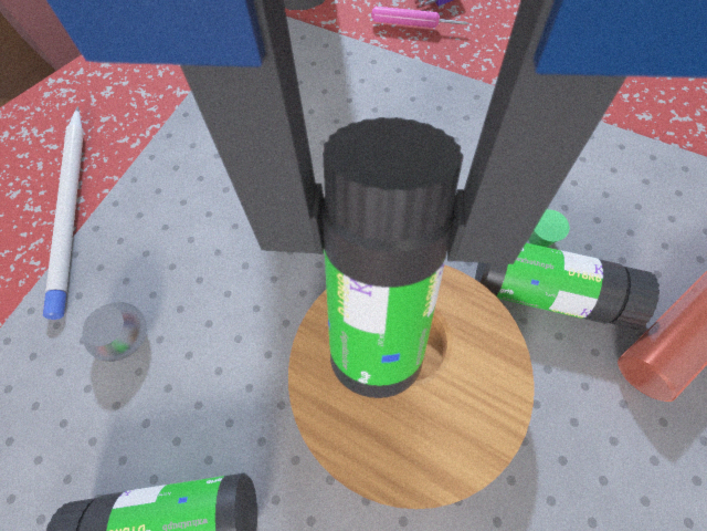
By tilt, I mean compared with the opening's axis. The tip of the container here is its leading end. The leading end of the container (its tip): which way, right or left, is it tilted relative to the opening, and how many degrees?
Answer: Left, 2°
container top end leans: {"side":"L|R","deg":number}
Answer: {"side":"R","deg":2}
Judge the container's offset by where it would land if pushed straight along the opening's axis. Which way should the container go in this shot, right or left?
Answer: It should go right.
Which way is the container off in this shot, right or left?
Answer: It's off to the left.
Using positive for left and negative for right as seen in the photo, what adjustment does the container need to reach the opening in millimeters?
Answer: -15 mm
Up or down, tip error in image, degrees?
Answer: Down 23°
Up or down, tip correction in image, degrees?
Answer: Up 23°
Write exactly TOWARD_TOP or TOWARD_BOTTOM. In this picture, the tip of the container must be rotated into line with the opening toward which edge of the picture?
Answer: TOWARD_TOP
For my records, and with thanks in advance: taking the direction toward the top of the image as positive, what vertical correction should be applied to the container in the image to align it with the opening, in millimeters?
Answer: +16 mm
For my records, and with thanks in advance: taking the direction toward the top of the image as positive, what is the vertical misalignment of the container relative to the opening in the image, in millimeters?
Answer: -16 mm
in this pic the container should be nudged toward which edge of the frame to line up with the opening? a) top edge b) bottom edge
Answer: a
